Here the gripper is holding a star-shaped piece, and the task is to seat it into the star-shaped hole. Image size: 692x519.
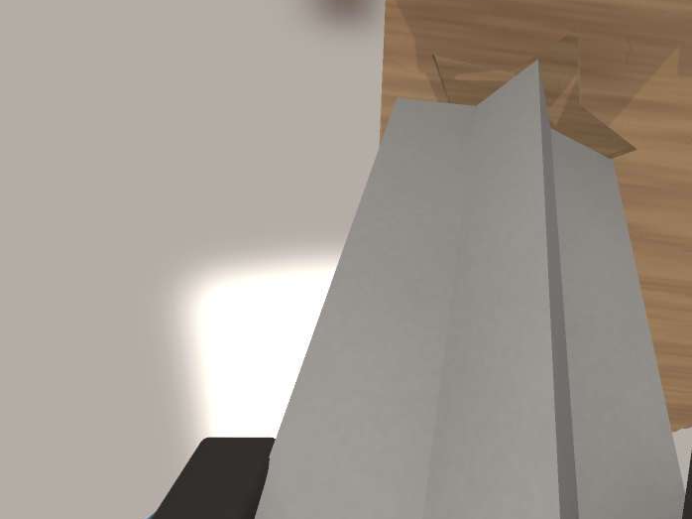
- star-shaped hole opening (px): (521, 135)
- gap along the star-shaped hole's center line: 8.2 mm
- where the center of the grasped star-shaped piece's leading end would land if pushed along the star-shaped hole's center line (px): (496, 139)
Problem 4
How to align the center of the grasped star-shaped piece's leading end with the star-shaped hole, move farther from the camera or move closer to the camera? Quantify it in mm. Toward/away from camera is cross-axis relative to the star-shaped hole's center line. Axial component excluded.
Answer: 0.6 mm closer
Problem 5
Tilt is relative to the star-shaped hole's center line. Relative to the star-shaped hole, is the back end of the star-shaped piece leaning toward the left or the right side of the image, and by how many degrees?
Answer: Toward the left side, 3 degrees
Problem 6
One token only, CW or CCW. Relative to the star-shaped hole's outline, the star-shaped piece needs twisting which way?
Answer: CW
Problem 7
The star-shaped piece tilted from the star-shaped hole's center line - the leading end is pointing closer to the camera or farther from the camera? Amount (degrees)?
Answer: 13 degrees closer
